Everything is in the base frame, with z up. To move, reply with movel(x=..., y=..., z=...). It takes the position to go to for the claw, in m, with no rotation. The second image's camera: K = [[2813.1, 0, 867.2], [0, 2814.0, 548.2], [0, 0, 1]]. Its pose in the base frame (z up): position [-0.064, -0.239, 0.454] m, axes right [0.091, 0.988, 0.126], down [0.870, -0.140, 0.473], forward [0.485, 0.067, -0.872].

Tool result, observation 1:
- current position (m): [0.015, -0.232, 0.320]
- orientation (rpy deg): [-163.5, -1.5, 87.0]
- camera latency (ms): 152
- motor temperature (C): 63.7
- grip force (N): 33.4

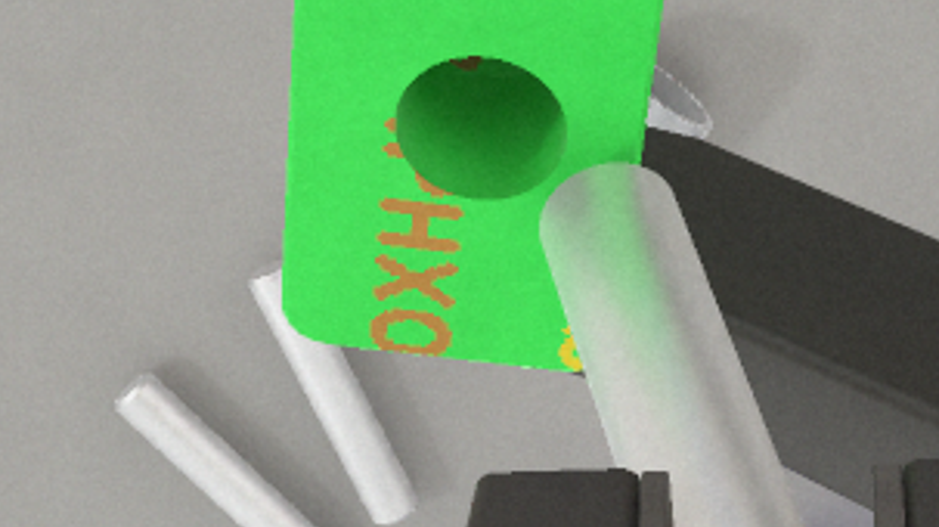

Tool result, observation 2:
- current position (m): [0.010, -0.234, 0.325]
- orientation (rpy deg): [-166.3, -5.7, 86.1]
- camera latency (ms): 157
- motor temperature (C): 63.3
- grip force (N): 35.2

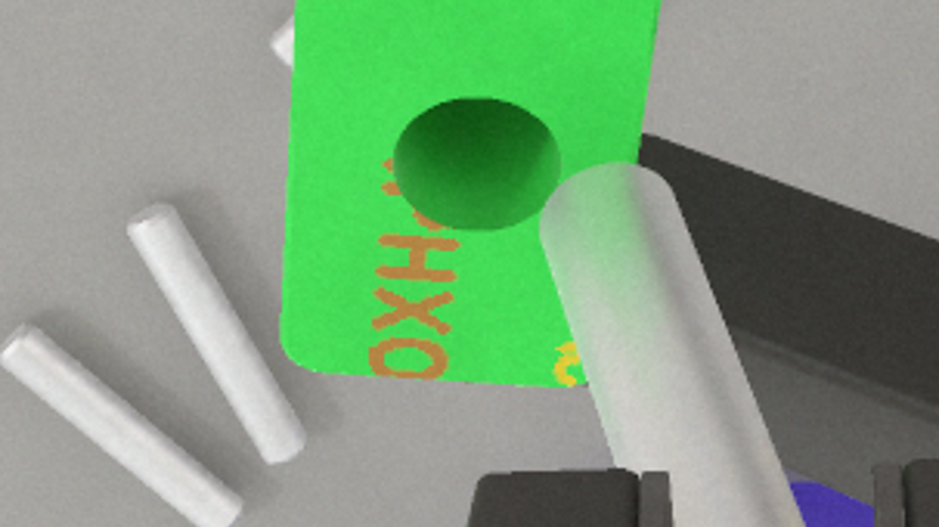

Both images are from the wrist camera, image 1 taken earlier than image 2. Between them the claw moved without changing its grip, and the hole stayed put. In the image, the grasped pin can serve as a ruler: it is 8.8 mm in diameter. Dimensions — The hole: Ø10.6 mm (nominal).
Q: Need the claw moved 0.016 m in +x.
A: movel(x=0.026, y=-0.234, z=0.325)

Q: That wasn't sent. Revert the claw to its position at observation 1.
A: movel(x=0.015, y=-0.232, z=0.320)
